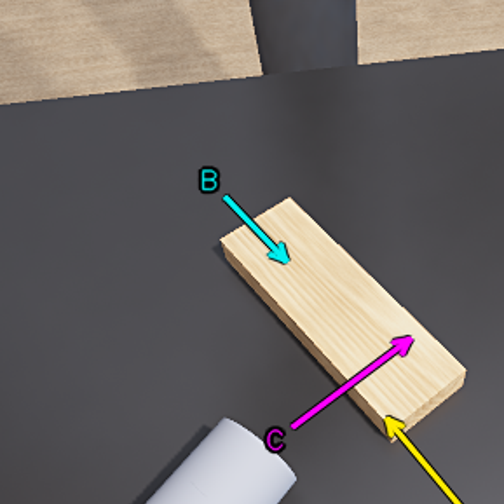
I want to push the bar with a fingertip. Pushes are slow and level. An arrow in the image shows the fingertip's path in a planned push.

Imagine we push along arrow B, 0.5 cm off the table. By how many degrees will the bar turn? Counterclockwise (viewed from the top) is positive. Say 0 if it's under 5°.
0
